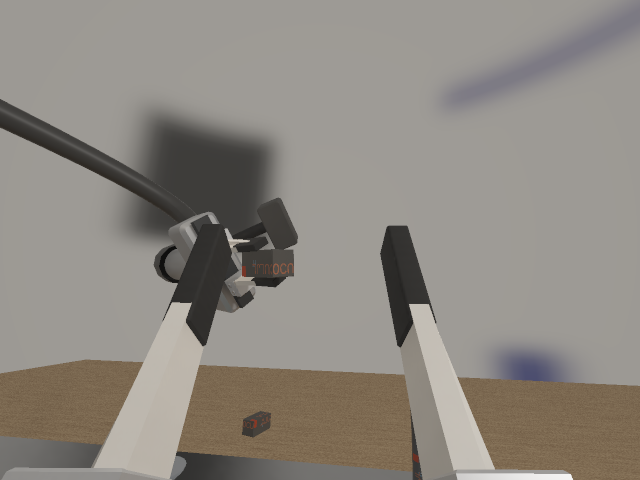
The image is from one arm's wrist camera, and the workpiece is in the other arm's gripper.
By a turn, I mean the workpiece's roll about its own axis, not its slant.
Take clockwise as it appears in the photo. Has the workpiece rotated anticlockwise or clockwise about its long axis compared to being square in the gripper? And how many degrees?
Clockwise, 31 degrees
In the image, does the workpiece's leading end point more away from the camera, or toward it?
Toward
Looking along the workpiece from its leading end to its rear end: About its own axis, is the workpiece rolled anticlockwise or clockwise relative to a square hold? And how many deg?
Clockwise, 31 degrees
